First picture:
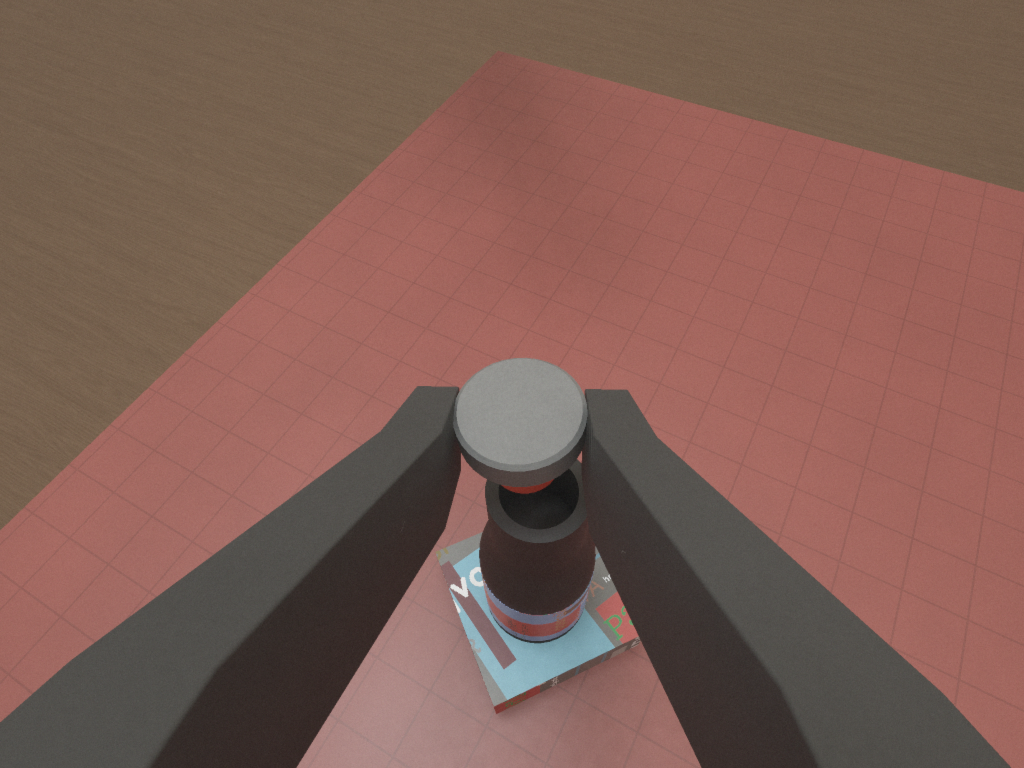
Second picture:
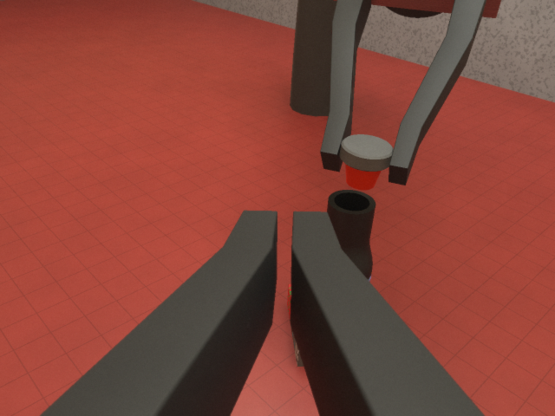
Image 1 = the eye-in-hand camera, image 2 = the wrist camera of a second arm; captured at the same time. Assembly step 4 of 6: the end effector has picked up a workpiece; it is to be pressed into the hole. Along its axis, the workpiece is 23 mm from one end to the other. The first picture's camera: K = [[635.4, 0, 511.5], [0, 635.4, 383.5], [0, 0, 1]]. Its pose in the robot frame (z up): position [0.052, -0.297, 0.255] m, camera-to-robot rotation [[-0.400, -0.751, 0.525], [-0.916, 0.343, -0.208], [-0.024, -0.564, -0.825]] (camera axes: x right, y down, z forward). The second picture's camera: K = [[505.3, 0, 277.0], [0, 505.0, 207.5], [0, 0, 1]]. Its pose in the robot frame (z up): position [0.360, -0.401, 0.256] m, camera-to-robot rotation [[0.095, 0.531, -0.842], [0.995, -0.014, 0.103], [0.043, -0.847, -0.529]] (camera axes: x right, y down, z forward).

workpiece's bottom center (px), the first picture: (525, 462)
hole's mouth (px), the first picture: (538, 490)
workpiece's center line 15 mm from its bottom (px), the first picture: (521, 429)
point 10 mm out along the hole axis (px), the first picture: (539, 473)
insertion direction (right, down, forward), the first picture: [0.02, 0.56, 0.83]
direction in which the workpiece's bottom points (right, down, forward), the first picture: [0.07, 0.58, 0.81]
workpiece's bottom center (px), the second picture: (360, 182)
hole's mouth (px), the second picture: (351, 201)
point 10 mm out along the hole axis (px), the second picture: (354, 186)
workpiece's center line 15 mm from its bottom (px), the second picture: (365, 159)
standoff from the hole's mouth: 13.9 mm
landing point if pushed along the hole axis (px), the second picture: (357, 203)
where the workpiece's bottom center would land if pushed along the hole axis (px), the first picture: (525, 487)

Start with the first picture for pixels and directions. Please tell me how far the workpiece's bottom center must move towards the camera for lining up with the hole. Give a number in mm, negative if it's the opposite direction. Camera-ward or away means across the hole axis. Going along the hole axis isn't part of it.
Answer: 1.0

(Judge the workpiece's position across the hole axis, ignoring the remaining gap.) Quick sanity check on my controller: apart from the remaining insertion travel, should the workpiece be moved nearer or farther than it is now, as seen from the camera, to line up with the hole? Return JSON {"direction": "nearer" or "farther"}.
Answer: {"direction": "nearer"}

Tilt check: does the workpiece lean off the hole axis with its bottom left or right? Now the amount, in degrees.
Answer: 2.7 degrees right

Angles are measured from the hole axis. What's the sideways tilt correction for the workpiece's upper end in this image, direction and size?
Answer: Right, 2.7°

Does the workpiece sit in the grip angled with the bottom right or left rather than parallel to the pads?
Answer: right

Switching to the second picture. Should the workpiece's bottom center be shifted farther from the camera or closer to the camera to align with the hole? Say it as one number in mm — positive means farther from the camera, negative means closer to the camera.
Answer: 1.4

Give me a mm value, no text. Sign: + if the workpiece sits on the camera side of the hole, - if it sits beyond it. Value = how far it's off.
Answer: 1.4

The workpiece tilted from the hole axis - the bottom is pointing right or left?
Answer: left
